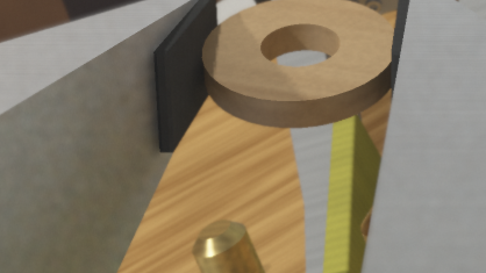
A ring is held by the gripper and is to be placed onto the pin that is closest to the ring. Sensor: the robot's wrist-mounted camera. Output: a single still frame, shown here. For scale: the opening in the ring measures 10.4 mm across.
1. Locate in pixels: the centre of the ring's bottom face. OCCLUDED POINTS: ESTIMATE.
(302, 71)

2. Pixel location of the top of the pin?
(385, 208)

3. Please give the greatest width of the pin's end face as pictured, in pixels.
36

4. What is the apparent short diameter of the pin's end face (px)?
17

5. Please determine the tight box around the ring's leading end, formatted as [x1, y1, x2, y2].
[205, 22, 397, 129]

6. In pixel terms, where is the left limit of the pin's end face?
(368, 215)

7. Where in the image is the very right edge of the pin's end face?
(402, 201)

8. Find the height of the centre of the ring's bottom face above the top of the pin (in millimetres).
24.5

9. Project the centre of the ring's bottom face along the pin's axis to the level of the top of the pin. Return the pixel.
(363, 226)

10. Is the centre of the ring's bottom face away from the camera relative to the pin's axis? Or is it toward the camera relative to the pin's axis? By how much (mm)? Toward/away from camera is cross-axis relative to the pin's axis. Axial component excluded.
2.4 mm toward

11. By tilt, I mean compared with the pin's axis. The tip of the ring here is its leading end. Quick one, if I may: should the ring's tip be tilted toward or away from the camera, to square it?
Toward

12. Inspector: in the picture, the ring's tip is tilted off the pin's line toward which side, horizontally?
Left

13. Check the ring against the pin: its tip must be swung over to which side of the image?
Right

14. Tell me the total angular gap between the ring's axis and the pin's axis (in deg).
21
